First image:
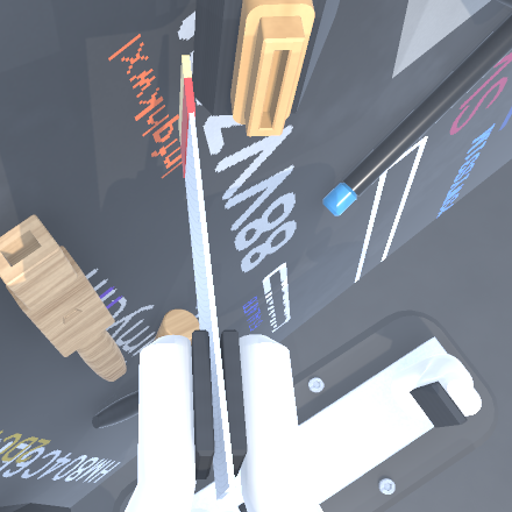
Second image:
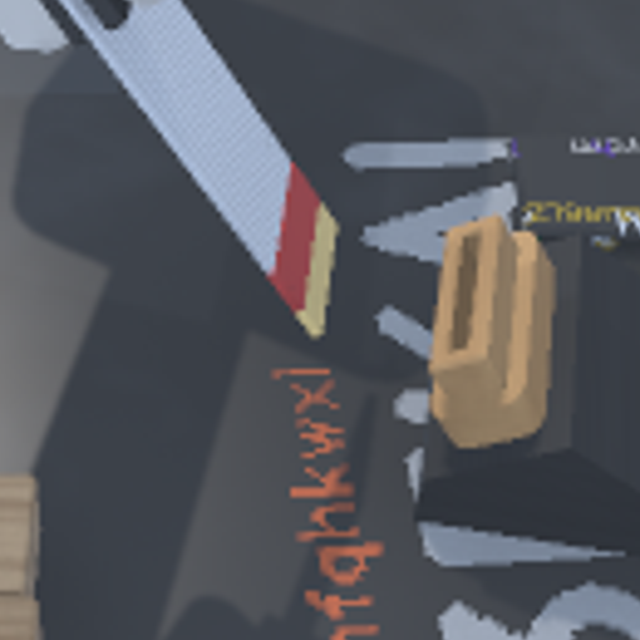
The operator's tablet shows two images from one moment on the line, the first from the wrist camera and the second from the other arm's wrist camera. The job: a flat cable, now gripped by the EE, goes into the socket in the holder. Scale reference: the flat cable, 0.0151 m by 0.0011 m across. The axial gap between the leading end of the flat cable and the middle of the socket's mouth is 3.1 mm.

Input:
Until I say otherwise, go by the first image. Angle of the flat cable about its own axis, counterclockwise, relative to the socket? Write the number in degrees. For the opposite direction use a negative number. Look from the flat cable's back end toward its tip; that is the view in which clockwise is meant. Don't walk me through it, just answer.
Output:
0
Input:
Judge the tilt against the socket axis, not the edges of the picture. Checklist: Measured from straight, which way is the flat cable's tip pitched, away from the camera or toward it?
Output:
The tip is pitched 4° toward the camera.
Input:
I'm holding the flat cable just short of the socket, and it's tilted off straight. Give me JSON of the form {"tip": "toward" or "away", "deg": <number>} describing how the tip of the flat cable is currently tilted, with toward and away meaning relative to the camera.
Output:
{"tip": "toward", "deg": 4}
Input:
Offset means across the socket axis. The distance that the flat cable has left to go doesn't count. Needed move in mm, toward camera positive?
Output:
-6.2 mm
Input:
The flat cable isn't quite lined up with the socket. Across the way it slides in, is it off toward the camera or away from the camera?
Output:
toward
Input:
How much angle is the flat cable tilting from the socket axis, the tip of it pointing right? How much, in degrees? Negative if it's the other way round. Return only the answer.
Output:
-1
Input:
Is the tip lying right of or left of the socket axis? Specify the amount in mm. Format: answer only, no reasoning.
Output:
13.8 mm left
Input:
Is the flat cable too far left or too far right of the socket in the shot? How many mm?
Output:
Left, 13.8 mm
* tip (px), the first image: [183, 93]
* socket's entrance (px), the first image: [273, 93]
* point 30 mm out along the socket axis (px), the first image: [299, 254]
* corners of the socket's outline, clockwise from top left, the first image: [275, 51], [289, 51], [272, 129], [259, 129]
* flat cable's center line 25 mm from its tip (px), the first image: [198, 238]
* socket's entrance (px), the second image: [464, 288]
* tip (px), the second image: [325, 279]
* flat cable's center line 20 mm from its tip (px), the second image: [230, 147]
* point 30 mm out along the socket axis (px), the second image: [321, 60]
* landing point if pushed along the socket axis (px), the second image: [339, 299]
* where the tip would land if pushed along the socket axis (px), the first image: [182, 78]
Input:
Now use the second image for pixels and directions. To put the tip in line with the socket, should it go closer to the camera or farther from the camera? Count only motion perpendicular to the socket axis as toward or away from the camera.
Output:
closer
